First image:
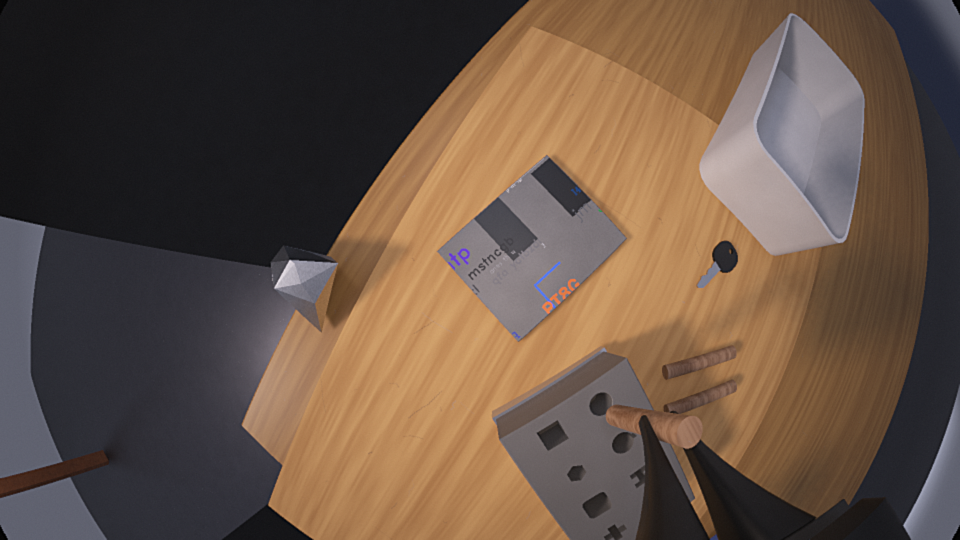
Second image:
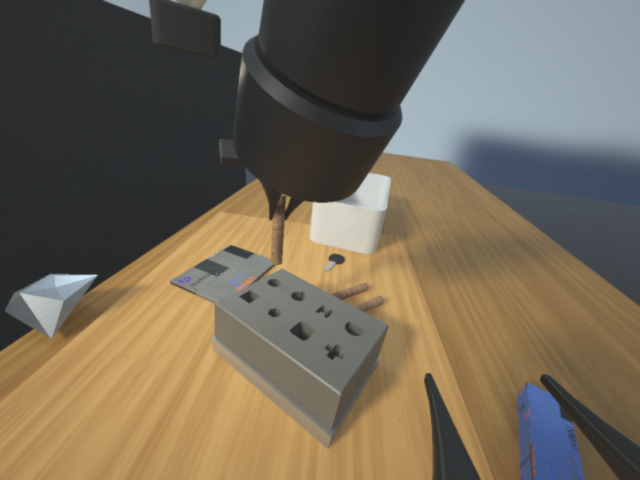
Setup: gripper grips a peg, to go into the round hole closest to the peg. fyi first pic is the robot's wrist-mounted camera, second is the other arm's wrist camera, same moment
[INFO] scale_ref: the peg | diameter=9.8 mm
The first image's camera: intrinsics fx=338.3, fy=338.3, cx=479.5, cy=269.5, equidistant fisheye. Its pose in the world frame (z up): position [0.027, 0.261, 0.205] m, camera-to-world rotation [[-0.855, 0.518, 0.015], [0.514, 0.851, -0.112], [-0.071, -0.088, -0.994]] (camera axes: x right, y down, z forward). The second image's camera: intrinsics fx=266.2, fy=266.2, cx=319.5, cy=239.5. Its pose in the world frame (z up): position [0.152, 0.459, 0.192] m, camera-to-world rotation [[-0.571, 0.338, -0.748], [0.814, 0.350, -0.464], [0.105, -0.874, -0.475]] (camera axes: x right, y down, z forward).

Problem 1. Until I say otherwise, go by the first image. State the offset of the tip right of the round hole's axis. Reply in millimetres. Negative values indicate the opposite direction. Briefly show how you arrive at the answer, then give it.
Tip at (615, 415), round hole at (601, 404)
Gap along the axis ≈ 20.1 mm
Pushed straight in, it lands at (600, 404)
Its miss has a component of 0.6 px left
Scale that way ≈ 1.87 px/mm
Offset = 0.6 / 1.87 = 0.3 mm
=> -0.3
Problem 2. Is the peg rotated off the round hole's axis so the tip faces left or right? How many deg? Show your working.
Tip at (615, 415)
50 mm back along its center line: (677, 429)
If it were straight, that would be at (673, 455)
The difference has a component of 2.2 px right
At about 2.67 px/mm, that's 2.2 / 2.67 = 0.8 mm
Its back end leans asin(0.8 / 50) = 1° that way, so its tip points left
=> Left, 1°
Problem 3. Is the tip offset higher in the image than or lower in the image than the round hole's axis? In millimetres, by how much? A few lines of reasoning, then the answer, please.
Tip at (615, 415), round hole at (601, 404)
Gap along the axis ≈ 20.1 mm
Pushed straight in, it lands at (600, 404)
Its miss has a component of 0.1 px up in the image
Scale that way ≈ 1.9 px/mm
Offset = 0.1 / 1.9 = 0.1 mm
=> Higher, 0.1 mm
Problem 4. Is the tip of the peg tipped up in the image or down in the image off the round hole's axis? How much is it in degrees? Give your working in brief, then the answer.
Tip at (615, 415)
50 mm back along its center line: (677, 429)
If it were straight, that would be at (673, 455)
The difference has a component of 25.1 px up in the image
At about 2.92 px/mm, that's 25.1 / 2.92 = 8.6 mm
Its back end leans asin(8.6 / 50) = 10° that way, so its tip points down in the image
=> Down, 10°
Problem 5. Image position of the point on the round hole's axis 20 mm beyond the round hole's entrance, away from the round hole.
(616, 415)
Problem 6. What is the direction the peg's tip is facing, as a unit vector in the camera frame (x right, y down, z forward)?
[-0.02, 0.30, 0.95]
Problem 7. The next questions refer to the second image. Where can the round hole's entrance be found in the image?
(274, 282)
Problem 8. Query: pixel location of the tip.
(276, 262)
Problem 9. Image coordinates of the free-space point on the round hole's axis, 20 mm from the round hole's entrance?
(276, 262)
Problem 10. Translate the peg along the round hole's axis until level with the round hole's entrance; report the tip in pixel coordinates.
(274, 282)
